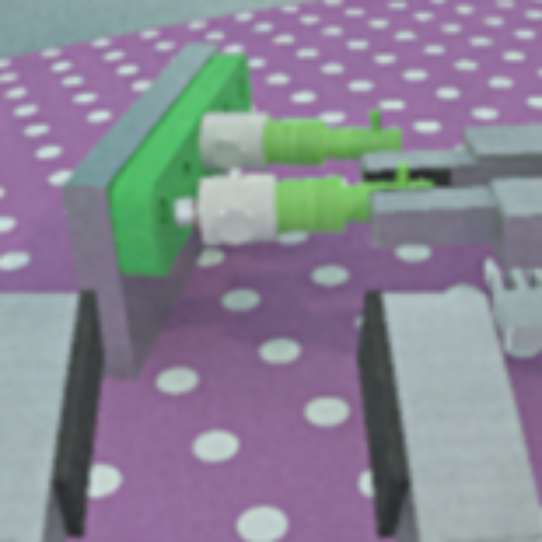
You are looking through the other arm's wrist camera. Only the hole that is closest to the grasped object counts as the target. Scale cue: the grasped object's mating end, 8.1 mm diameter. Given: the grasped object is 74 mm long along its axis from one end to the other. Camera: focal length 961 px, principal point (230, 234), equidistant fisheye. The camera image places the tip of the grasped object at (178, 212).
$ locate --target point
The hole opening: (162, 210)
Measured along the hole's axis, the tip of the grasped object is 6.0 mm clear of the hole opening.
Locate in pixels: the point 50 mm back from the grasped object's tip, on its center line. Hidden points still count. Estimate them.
(349, 203)
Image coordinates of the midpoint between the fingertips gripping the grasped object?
(366, 198)
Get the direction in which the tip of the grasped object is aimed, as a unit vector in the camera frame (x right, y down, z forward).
[-1.00, 0.05, 0.06]
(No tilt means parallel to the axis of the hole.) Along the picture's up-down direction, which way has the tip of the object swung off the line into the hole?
Downward
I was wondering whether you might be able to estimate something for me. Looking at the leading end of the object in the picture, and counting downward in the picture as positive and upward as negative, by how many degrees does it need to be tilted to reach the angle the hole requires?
-5°
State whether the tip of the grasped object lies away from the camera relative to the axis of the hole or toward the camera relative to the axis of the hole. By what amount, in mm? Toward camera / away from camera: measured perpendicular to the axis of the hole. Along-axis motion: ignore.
Unclear from this view: somewhere between 10.0 mm toward and 4.0 mm away. I'd look again from closer, or from another side.
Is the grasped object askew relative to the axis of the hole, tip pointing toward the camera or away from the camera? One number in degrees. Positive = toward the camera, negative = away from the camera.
10
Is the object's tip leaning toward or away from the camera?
It's leaning toward the camera.
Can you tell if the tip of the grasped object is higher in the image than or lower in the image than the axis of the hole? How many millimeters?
Lower, 0.4 mm
